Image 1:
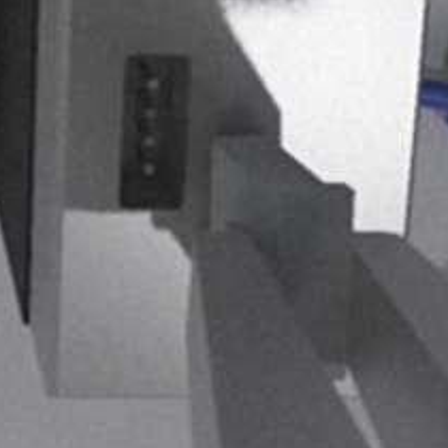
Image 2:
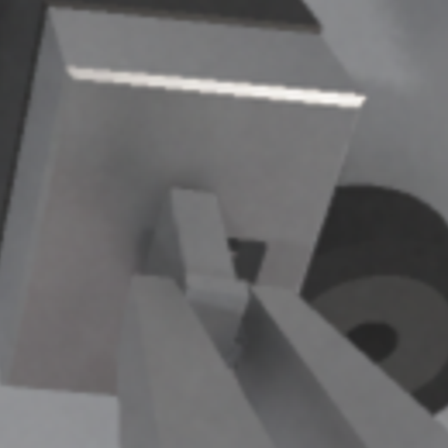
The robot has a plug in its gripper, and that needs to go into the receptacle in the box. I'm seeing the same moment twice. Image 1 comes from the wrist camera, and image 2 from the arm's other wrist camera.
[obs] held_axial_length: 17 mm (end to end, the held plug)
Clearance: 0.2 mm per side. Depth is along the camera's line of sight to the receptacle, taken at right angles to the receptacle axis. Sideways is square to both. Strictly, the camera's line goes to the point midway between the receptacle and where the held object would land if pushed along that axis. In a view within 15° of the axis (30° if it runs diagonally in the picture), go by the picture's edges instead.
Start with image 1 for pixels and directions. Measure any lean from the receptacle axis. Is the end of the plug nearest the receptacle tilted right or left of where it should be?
left

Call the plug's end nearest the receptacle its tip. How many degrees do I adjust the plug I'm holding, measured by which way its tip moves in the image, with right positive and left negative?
6°

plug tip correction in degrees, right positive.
6

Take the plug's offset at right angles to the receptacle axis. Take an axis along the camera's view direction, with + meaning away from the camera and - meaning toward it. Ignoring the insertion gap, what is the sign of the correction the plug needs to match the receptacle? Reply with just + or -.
-

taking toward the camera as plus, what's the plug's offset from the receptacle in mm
-9 mm

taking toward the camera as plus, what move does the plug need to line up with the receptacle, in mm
+9 mm

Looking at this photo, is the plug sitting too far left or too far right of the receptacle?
It's sitting too far right.
